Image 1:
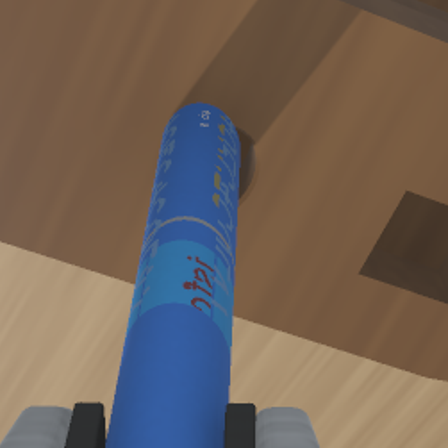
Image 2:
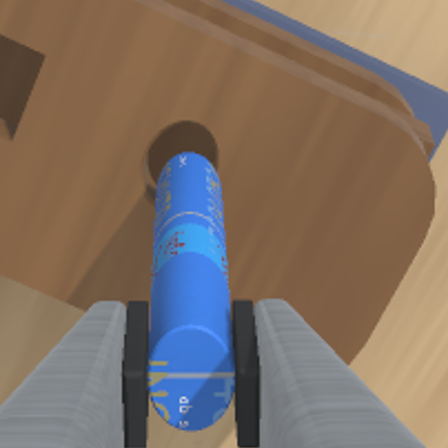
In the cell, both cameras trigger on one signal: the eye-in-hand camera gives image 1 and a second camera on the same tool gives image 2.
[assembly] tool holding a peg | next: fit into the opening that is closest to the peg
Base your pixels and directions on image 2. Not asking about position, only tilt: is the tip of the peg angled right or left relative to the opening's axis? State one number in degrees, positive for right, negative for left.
-4.4
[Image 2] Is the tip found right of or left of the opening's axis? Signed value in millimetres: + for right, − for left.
+2.1
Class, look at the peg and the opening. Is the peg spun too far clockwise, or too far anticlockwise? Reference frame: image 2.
anticlockwise
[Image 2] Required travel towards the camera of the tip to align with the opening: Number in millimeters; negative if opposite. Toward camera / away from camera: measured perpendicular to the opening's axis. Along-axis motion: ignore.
+3.3
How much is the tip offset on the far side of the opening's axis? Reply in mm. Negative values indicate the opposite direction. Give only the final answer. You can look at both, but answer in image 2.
+3.3
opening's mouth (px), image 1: (213, 174)
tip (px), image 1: (200, 149)
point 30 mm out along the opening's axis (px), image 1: (222, 364)
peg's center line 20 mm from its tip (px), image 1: (188, 258)
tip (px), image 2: (188, 194)
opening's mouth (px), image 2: (178, 167)
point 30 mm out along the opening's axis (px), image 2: (159, 249)
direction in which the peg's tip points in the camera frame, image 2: [-0.01, -0.46, 0.89]
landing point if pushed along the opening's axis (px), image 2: (189, 193)
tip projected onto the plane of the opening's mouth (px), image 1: (200, 147)
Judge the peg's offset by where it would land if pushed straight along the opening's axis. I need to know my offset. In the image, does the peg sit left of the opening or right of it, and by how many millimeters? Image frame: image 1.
Left of it, 1.3 mm
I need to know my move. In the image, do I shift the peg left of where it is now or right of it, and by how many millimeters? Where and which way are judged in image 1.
Right of it, 1.3 mm
